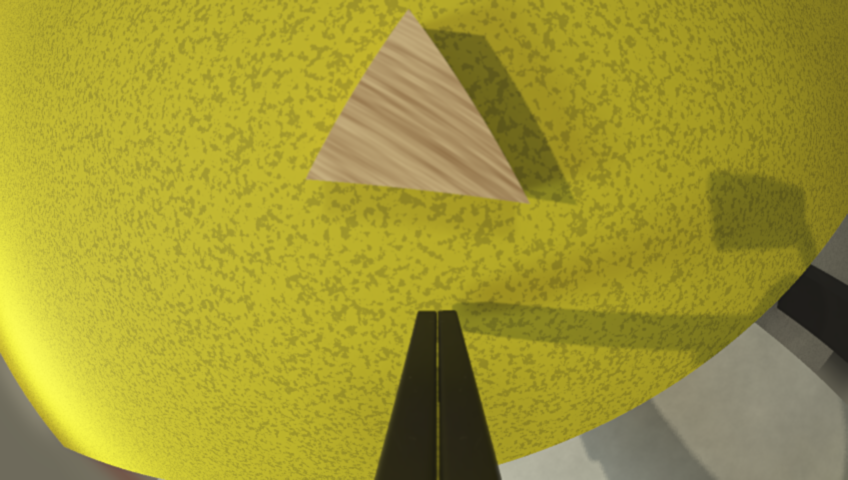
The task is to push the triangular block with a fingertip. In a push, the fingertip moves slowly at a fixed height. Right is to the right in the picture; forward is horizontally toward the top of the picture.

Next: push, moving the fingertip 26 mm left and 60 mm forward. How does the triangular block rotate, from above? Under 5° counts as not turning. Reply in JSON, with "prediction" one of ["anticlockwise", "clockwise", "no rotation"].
{"prediction": "clockwise"}
